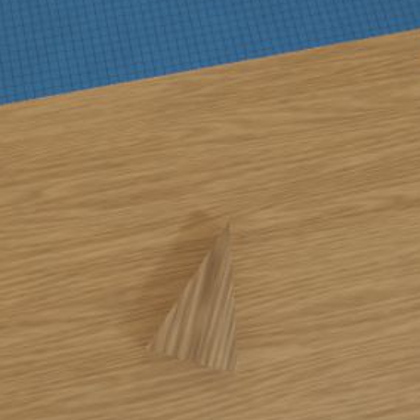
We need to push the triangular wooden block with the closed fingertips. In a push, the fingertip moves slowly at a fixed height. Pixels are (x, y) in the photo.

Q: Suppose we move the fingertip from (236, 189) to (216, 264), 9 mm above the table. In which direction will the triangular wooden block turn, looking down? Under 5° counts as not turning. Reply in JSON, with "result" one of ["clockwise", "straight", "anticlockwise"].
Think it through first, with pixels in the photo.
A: In the photo, it goes mostly down.
The center of mass is at (203, 314).
The push's line passes through the center of mass.
Pushing down, through the center of mass, slides it with almost no turn.
Answer: {"result": "straight"}
